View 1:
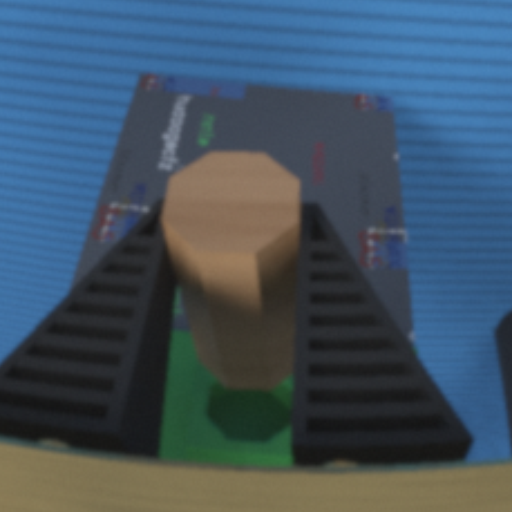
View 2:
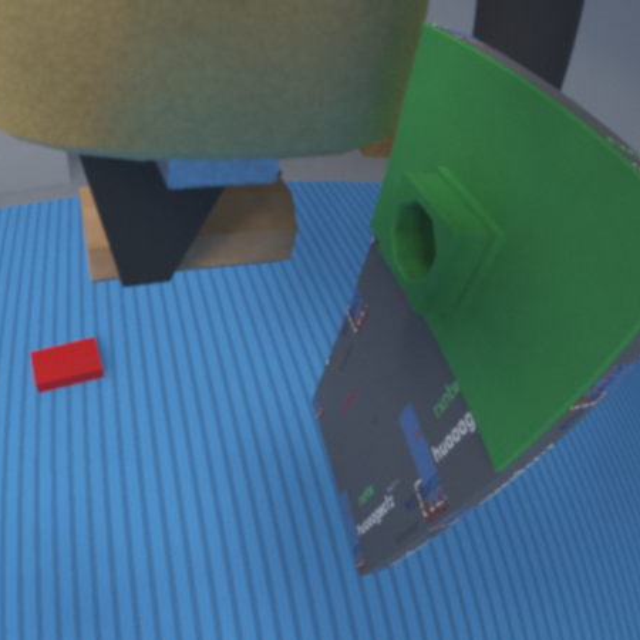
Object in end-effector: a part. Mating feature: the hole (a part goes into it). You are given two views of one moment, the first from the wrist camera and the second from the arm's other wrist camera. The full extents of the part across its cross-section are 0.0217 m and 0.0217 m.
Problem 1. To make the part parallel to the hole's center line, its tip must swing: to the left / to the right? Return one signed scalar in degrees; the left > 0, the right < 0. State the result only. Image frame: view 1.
6
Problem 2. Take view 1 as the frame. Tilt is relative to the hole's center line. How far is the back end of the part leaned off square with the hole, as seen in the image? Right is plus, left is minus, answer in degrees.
-6°
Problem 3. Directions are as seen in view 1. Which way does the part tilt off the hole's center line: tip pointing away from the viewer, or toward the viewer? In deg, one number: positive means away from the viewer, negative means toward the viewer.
2
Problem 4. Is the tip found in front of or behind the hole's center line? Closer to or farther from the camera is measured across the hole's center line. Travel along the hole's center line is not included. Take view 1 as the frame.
In front
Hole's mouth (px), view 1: [250, 402]
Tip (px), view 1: [252, 344]
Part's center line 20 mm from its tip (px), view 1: [244, 293]
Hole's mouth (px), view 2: [411, 241]
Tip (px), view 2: [277, 218]
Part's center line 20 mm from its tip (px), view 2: [201, 223]
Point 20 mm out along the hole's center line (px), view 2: [352, 241]
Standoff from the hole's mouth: 43.7 mm
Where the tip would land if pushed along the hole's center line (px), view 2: [420, 219]
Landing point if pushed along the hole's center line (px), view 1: [247, 430]
